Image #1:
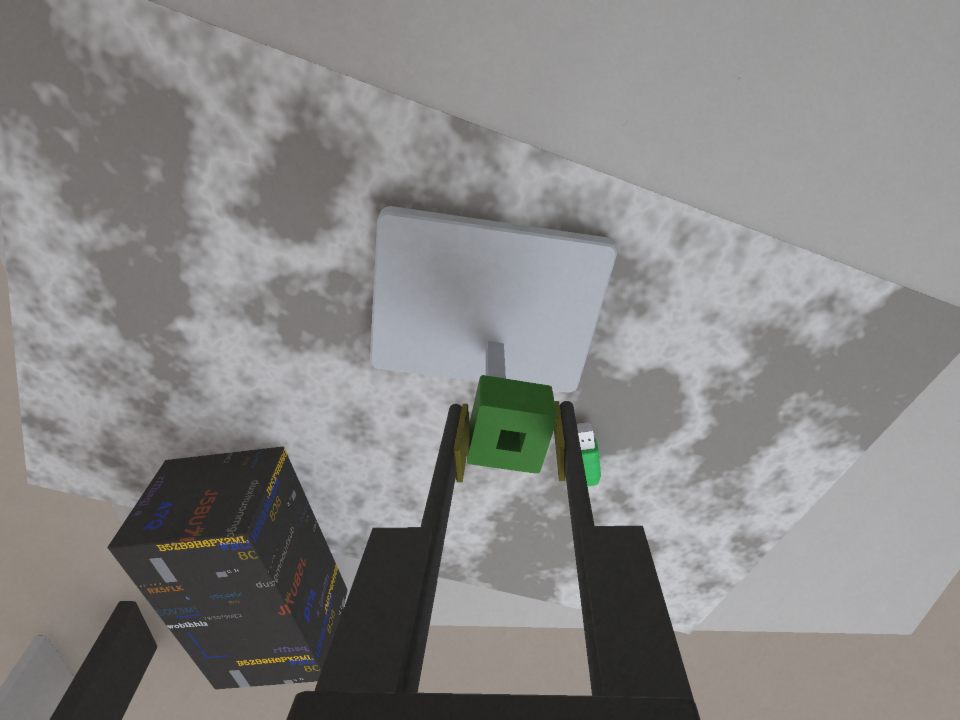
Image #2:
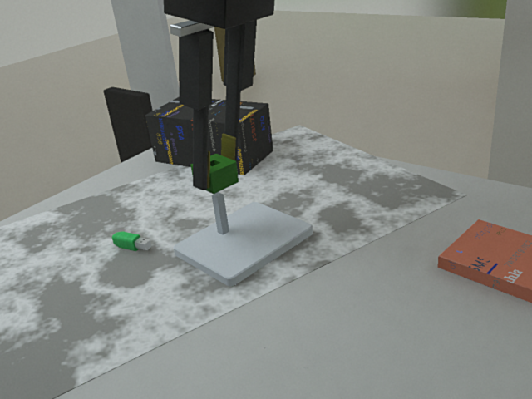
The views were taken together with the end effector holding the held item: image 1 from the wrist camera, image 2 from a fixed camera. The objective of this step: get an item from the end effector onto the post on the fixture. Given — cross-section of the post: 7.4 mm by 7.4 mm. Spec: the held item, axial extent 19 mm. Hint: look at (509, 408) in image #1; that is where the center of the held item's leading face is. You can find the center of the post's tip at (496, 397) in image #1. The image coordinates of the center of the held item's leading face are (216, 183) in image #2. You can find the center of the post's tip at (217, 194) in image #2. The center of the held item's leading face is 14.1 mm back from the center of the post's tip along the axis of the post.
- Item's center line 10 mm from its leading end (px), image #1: (510, 425)
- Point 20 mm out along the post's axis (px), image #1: (497, 429)
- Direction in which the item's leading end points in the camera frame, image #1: [0.00, -0.54, 0.84]
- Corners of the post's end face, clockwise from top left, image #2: (211, 195), (218, 191), (223, 194), (217, 197)
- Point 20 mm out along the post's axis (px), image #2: (214, 173)
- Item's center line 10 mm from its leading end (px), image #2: (214, 172)
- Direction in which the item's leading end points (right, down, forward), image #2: [0.10, 0.87, 0.49]
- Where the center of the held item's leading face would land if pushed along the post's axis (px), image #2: (218, 198)
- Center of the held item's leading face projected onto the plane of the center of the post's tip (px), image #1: (507, 387)
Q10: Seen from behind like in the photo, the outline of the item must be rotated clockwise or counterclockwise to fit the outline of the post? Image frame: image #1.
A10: counterclockwise
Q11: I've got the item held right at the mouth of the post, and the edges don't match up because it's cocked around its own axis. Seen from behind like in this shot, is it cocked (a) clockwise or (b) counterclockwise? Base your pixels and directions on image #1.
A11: a
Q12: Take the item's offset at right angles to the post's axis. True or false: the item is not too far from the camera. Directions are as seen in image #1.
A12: True
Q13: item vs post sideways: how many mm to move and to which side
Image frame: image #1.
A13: 4.9 mm, left
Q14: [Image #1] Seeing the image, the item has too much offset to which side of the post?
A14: The right
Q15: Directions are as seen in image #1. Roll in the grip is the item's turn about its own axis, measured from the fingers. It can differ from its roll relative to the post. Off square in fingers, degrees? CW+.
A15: +15°
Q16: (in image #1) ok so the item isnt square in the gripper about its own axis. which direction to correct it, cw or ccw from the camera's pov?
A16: ccw
